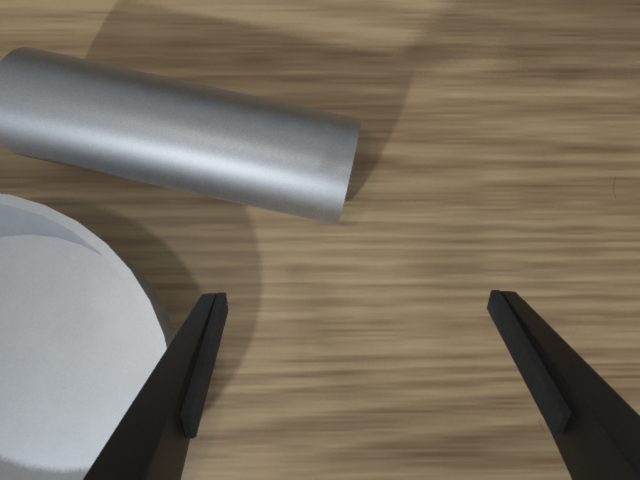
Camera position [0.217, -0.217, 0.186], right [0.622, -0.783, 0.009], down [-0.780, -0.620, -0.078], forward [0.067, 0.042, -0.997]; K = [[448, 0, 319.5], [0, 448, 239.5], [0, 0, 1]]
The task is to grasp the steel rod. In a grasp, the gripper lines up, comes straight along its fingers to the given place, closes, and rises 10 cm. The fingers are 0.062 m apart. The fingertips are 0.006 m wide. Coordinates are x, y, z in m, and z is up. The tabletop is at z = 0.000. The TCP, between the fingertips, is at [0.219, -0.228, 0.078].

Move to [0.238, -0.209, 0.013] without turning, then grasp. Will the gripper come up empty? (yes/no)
yes

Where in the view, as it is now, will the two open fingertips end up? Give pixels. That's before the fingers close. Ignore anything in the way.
[252, 220] and [412, 219]

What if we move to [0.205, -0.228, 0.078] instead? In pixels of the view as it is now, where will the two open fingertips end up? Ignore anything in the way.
[191, 345] and [454, 343]

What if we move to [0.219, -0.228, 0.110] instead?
[190, 311] and [559, 308]

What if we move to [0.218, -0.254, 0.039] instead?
[312, 345] and [503, 343]

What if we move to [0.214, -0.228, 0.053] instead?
[234, 308] and [445, 307]

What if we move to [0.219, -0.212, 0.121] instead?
[81, 247] and [511, 244]

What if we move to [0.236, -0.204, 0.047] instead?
[222, 201] and [421, 200]
